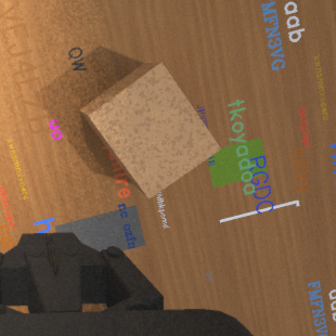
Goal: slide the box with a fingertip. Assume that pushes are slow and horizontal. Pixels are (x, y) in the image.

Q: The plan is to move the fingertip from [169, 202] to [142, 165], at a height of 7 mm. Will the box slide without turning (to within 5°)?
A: No

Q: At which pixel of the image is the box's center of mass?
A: [146, 128]

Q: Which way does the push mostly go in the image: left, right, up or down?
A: up
